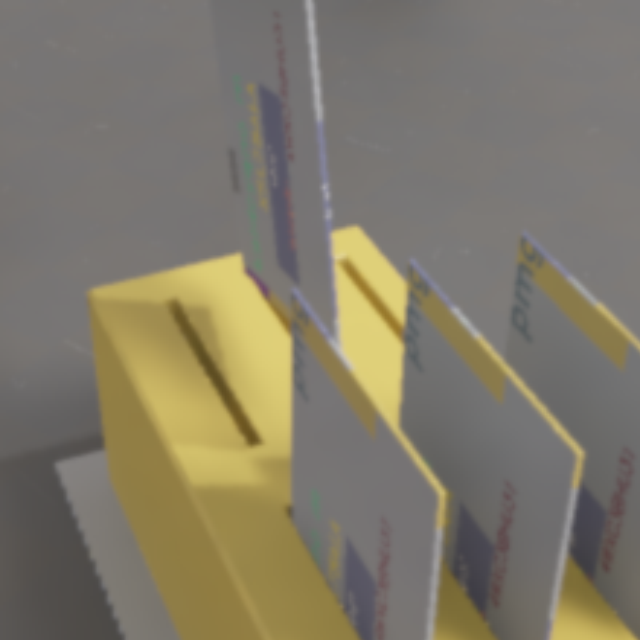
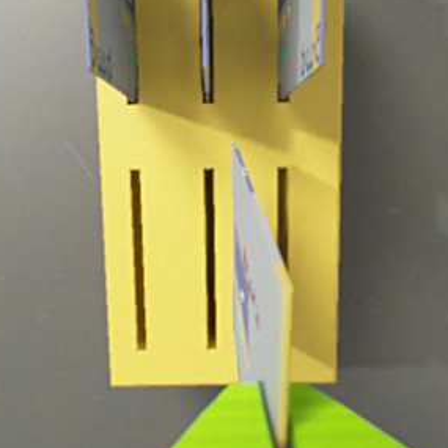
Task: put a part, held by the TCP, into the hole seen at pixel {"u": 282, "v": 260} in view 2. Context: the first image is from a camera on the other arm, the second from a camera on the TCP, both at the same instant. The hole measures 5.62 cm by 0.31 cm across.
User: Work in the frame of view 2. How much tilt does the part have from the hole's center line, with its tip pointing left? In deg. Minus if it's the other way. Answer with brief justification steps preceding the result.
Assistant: Tip at x=233, y=240
50 mm back along its center line: x=250, y=337
If it were straight, that would be at x=245, y=286
The difference has a component of 5.6 px right
At about 5.66 px/mm, that's 5.6 / 5.66 = 1.0 mm
Its back end leans asin(1.0 / 50) = 1° that way, so its tip points left
=> 1

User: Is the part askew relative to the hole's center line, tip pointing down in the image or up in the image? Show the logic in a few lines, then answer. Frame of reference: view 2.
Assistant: Tip at x=233, y=240
50 mm back along its center line: x=250, y=337
If it were straight, that would be at x=245, y=286
The difference has a component of 53.1 px down in the image
At about 5.47 px/mm, that's 53.1 / 5.47 = 9.7 mm
Its back end leans asin(9.7 / 50) = 11° that way, so its tip points up in the image
=> up

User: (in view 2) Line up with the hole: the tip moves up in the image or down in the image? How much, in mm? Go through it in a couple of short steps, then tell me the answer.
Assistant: Tip at x=233, y=240, hole at x=282, y=260
Gap along the axis ≈ 14.4 mm
Pushed straight in, it lands at x=231, y=232
Its miss has a component of 28.1 px up in the image
Scale that way ≈ 3.26 px/mm
Offset = 28.1 / 3.26 = 8.6 mm
=> down, 8.6 mm
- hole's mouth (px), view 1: x=209, y=365
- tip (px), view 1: x=289, y=318
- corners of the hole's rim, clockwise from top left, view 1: x=163, y=299, x=175, y=296, x=263, y=442, x=249, y=446
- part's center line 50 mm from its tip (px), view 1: x=264, y=86
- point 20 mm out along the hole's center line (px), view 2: x=293, y=276
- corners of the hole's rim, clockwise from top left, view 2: x=277, y=167, x=288, y=167, x=287, y=349, x=277, y=349
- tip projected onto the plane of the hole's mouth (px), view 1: x=289, y=372

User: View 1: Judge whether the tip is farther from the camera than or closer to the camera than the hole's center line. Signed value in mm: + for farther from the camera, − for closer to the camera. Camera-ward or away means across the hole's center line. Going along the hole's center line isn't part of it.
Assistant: -3.1

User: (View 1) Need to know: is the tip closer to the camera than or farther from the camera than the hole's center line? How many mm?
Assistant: closer, 3.1 mm
